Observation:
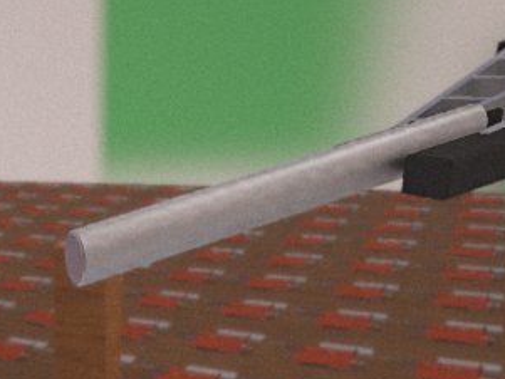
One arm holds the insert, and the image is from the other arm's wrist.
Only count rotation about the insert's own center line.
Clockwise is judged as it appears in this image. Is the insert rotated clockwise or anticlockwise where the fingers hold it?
Clockwise

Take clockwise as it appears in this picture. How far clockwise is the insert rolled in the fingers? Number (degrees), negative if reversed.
18

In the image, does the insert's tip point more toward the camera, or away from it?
Toward

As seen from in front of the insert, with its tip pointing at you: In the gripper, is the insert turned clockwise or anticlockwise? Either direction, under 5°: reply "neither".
Clockwise

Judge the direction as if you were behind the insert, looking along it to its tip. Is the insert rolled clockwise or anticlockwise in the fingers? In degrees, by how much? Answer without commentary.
Anticlockwise, 18°
